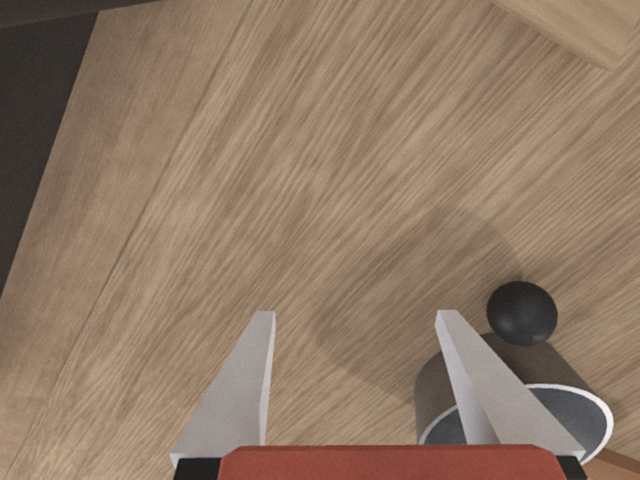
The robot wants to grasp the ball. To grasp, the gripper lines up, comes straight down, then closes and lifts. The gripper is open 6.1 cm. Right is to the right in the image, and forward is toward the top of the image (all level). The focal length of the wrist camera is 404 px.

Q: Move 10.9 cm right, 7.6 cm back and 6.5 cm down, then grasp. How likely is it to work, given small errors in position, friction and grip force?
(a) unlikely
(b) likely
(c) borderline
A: c

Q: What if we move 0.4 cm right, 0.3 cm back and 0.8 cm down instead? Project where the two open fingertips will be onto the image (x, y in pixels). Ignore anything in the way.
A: (287, 309) and (440, 308)

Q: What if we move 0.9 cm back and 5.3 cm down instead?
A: (285, 254) and (407, 254)

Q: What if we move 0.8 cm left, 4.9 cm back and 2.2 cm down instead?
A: (269, 358) and (393, 358)

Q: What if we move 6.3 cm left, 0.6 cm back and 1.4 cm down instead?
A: (125, 304) and (273, 304)
